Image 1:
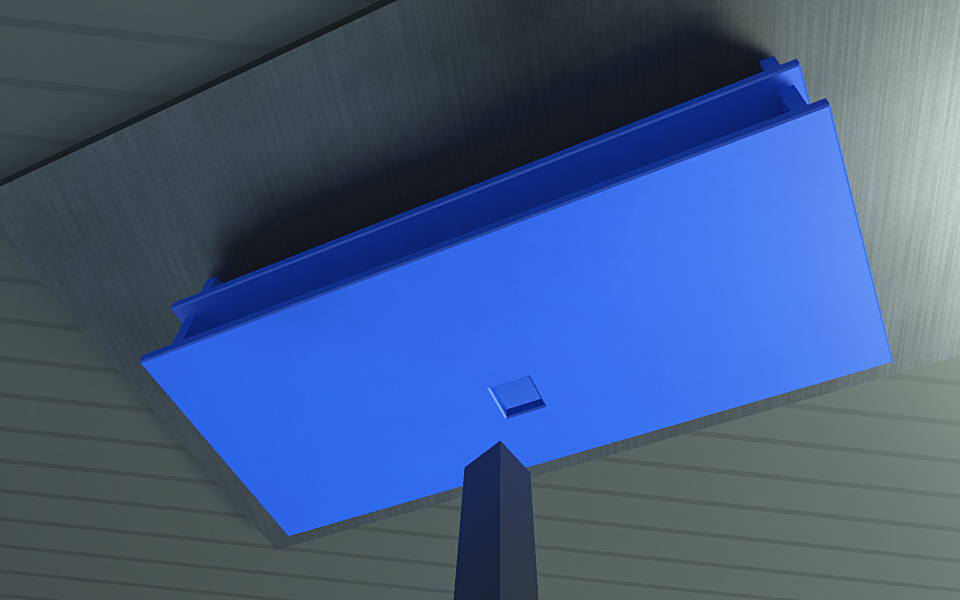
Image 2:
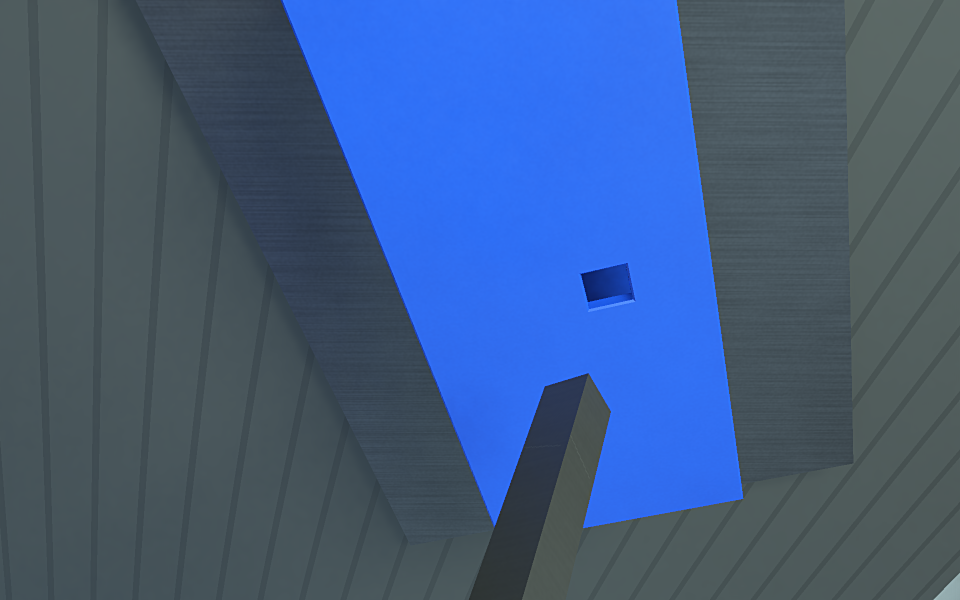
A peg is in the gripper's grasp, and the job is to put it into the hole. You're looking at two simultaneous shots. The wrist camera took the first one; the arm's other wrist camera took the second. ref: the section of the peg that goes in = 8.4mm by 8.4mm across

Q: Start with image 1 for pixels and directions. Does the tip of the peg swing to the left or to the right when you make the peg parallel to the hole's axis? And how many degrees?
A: 1° right

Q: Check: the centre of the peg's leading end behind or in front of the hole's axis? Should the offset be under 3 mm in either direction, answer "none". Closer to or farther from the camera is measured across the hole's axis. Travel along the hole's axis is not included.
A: In front

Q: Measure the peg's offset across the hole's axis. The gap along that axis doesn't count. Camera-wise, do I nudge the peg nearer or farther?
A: farther

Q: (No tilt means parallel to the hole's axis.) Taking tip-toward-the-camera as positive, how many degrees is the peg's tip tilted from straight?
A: -17 degrees

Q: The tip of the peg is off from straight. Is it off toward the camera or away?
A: away

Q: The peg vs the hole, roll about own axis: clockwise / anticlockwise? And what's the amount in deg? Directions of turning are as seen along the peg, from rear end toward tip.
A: 16° anticlockwise
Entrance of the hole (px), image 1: (517, 397)
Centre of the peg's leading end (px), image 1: (497, 470)
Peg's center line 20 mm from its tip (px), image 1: (496, 532)
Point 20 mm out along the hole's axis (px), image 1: (516, 466)
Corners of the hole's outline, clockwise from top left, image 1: (489, 388), (528, 376), (544, 406), (506, 417)
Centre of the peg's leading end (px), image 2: (577, 398)
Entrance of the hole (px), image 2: (607, 288)
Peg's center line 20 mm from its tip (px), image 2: (553, 479)
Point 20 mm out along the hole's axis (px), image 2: (622, 354)
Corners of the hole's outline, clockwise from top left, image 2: (580, 275), (626, 264), (633, 300), (589, 310)
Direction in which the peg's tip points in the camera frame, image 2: [0.27, -0.51, 0.81]
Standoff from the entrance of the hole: 29.1 mm
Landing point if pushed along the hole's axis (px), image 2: (562, 296)
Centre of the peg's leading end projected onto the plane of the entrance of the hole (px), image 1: (501, 367)
